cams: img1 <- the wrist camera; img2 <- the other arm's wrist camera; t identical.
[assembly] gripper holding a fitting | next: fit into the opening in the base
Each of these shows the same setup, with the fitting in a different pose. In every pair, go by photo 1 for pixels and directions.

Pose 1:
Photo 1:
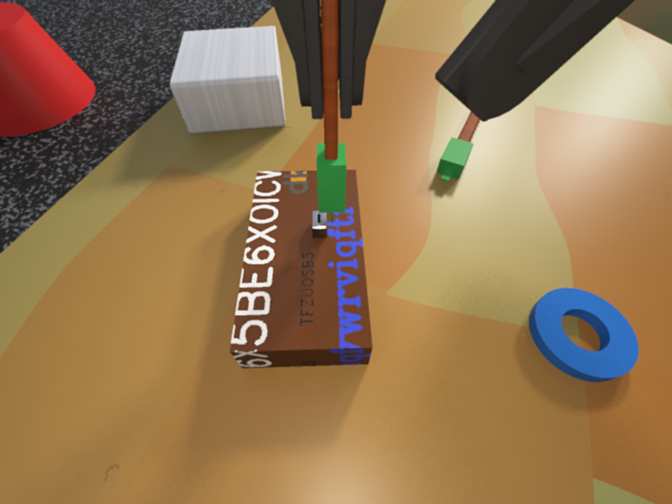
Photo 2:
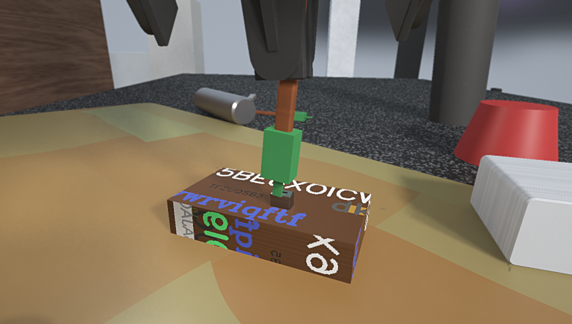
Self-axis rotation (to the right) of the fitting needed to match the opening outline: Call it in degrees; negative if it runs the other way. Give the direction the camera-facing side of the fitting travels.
+1
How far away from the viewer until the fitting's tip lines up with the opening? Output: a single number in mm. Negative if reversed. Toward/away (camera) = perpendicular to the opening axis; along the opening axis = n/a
+0.5

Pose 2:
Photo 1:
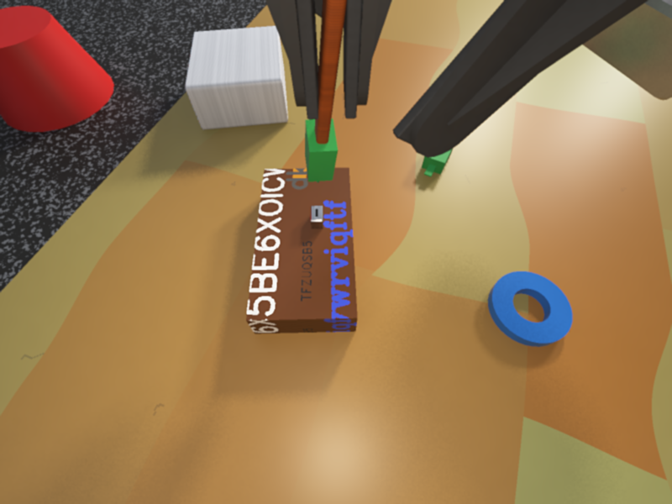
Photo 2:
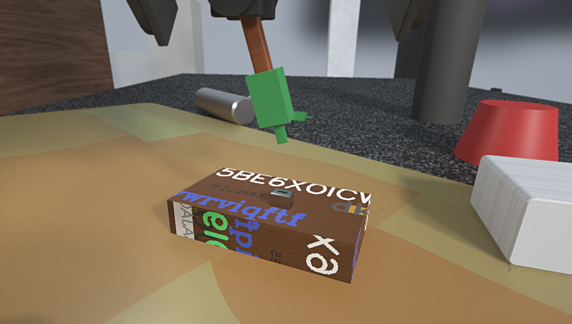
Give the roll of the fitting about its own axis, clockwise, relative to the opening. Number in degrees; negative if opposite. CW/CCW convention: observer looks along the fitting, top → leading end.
-7
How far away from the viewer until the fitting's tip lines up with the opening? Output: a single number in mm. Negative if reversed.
-0.2

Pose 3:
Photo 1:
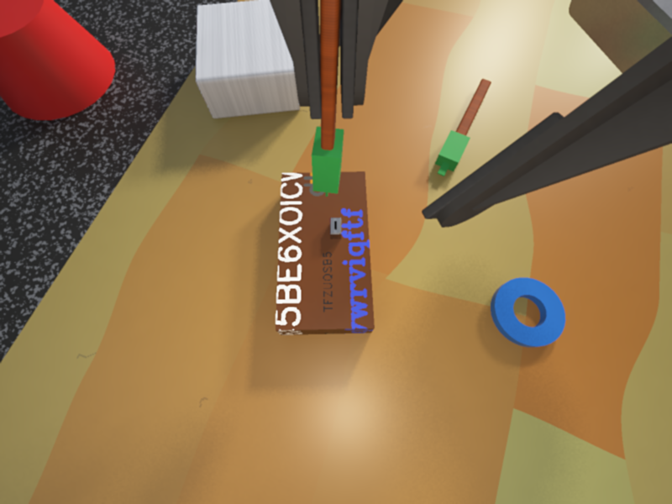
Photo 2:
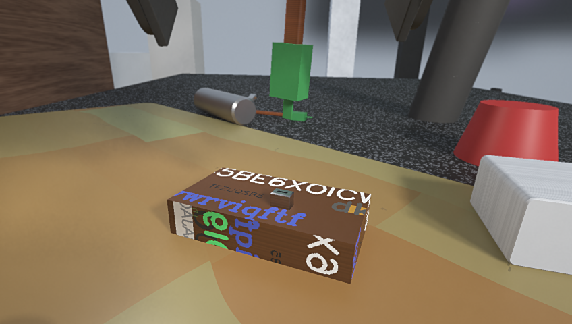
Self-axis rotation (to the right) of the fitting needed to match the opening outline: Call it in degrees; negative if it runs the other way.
+8
